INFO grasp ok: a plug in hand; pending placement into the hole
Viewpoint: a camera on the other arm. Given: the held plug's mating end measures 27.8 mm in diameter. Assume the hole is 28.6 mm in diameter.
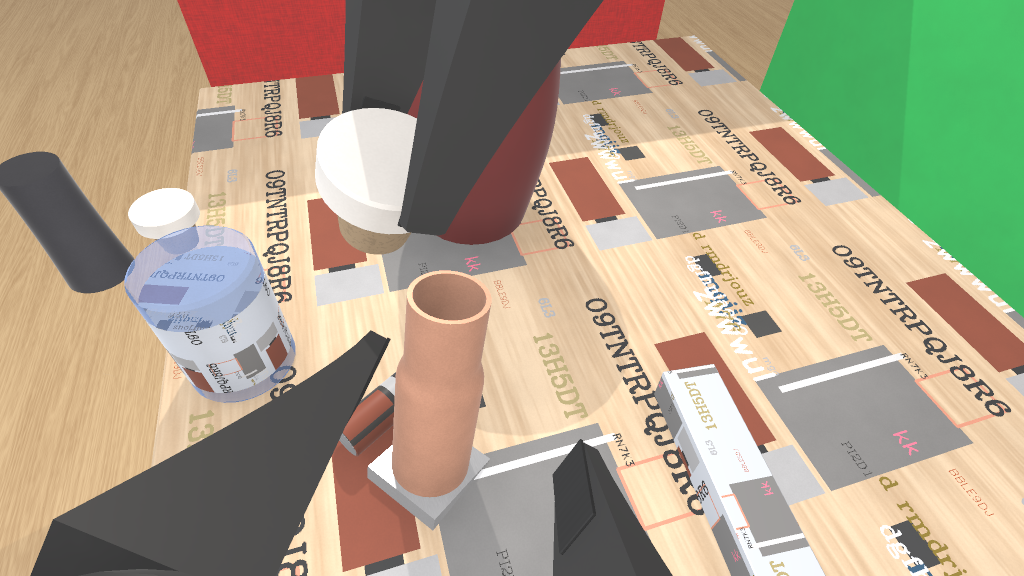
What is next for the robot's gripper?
Tilt the plug's back end 9° left and 19° away from the camera, pivoting on its leading end. Shift the plug 27.7 mm right and 9.4 mm away from the camera. Then push it straight in.
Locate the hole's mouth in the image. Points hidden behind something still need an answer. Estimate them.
(449,295)
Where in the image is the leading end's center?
(374,226)
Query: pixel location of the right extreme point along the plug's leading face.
(408,232)
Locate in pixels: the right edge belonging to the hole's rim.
(486,297)
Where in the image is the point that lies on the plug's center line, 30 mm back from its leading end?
(388,162)
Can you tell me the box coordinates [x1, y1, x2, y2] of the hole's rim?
[412, 273, 486, 320]
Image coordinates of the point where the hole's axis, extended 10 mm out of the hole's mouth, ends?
(452,275)
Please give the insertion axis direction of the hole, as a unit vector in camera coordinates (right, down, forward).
[-0.16, 0.78, 0.60]
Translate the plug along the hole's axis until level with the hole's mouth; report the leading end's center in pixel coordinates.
(373,307)
